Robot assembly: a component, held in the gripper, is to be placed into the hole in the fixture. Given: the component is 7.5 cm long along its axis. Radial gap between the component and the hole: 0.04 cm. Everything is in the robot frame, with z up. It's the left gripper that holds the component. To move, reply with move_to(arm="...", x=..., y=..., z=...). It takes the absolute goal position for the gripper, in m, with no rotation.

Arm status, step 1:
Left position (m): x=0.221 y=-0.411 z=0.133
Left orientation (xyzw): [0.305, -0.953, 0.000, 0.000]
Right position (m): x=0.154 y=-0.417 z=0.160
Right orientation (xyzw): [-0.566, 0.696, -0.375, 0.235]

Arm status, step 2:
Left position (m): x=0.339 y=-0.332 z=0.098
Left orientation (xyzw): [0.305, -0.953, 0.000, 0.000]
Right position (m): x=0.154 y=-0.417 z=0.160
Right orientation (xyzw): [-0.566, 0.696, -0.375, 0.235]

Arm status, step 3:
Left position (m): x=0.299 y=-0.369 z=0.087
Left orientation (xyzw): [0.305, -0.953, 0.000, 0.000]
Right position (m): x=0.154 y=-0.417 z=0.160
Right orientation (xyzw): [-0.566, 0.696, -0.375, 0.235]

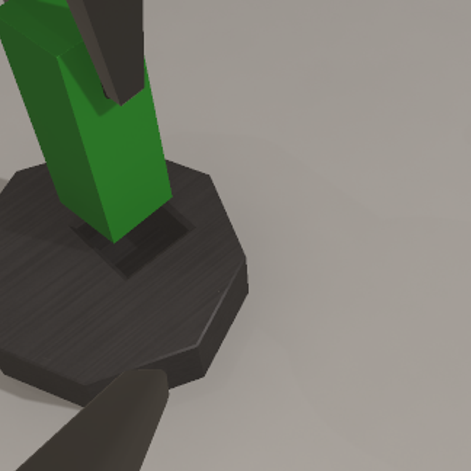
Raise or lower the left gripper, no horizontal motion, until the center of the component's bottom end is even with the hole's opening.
move_to(arm="left", x=0.299, y=-0.369, z=0.079)
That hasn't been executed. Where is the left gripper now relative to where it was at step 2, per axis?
x=-0.040 y=-0.037 z=-0.011
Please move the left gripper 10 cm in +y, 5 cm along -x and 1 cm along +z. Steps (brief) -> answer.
Now at x=0.299 y=-0.369 z=0.087
Move by x=-0.050 y=0.100 z=0.010
x: 0.299 - 0.050 = 0.249
y: -0.369 + 0.100 = -0.269
z: 0.087 + 0.010 = 0.097
Final answer: move_to(arm="left", x=0.249, y=-0.269, z=0.097)
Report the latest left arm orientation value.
[0.305, -0.953, 0.000, 0.000]
